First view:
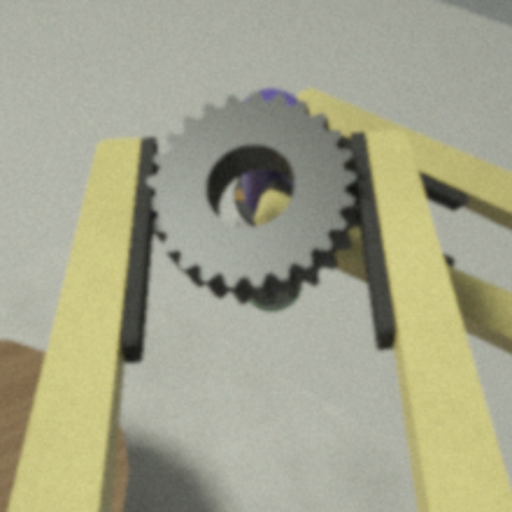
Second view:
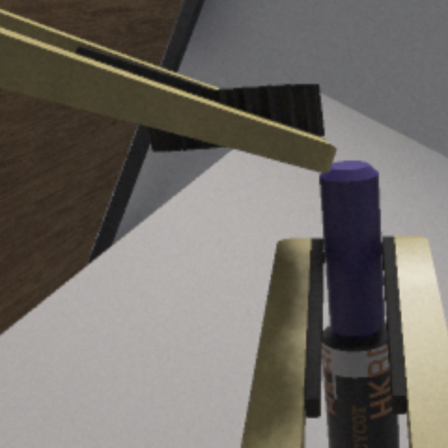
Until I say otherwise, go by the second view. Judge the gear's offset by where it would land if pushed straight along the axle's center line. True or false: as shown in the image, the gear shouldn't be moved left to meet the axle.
True

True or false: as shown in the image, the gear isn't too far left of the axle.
False

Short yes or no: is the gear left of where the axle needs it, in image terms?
Yes

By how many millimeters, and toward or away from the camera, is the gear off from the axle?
2 mm toward the camera.

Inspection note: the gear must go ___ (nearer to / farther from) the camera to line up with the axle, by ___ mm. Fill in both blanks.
Farther from, 2 mm

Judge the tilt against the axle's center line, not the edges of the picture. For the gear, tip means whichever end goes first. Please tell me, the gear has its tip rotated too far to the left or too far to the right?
Too far to the right.

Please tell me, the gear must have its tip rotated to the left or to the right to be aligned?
To the left.

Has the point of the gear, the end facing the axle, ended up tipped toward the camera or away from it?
Toward the camera

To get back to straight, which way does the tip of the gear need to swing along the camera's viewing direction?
Away from the camera
